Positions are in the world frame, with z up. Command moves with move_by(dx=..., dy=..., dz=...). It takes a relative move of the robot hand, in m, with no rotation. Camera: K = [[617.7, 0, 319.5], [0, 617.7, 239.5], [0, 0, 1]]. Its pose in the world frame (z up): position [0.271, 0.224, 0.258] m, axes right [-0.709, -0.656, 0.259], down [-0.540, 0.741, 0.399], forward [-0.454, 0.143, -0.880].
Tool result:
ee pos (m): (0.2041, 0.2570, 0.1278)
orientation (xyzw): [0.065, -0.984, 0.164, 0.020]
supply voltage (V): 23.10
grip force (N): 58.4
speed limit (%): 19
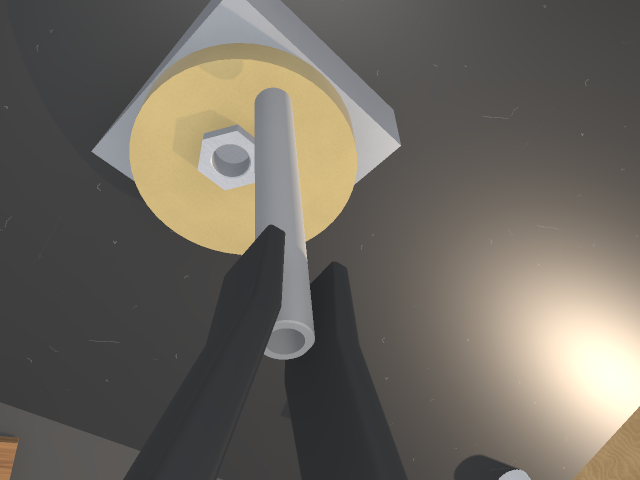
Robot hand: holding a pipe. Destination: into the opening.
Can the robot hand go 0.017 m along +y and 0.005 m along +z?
move_by(dx=0.0000, dy=0.0170, dz=0.0050)

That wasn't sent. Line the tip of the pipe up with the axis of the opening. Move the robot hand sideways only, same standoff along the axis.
move_by(dx=-0.0054, dy=0.0283, dz=-0.0097)

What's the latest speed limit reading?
19%
